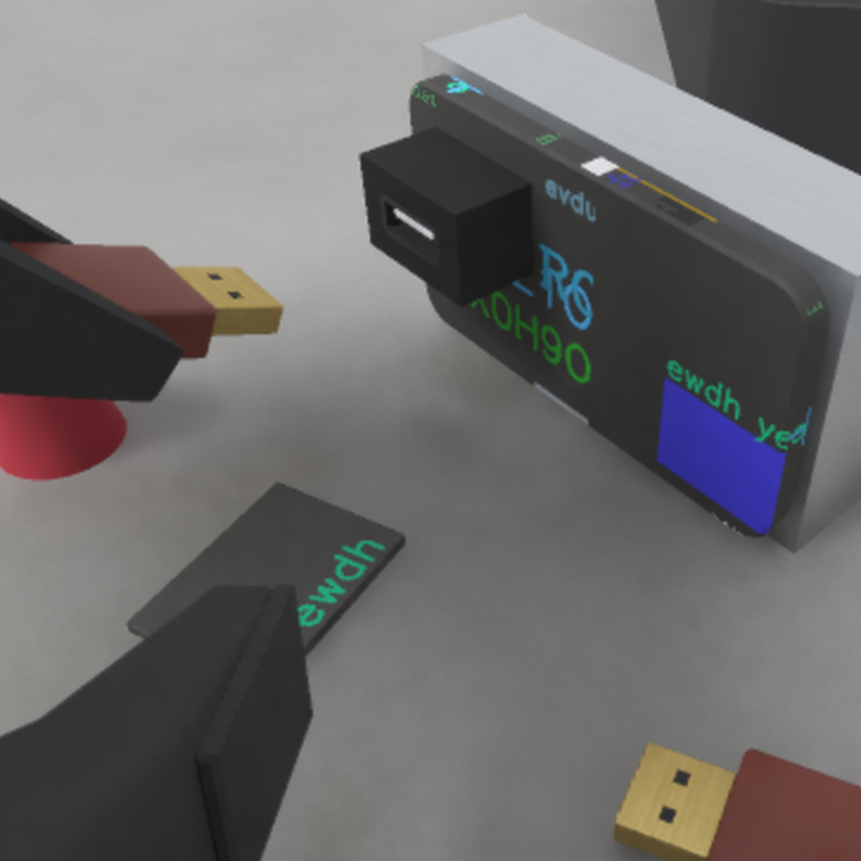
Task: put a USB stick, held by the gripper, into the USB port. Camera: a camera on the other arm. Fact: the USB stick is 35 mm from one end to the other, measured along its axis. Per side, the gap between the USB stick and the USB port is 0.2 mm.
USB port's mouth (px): (410, 230)
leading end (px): (258, 300)
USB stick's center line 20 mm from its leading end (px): (117, 301)
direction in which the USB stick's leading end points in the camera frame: [0.59, -0.12, 0.80]
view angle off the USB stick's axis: 57°
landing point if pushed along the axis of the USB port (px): (410, 236)
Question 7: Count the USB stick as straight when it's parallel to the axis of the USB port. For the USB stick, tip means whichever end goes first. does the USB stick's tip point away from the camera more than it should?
yes
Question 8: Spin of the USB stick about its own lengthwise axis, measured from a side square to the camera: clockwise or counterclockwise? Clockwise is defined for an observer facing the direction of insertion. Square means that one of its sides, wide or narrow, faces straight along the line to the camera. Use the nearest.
clockwise
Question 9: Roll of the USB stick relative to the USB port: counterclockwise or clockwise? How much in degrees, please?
clockwise, 2°
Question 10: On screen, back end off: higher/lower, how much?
Higher, 19°
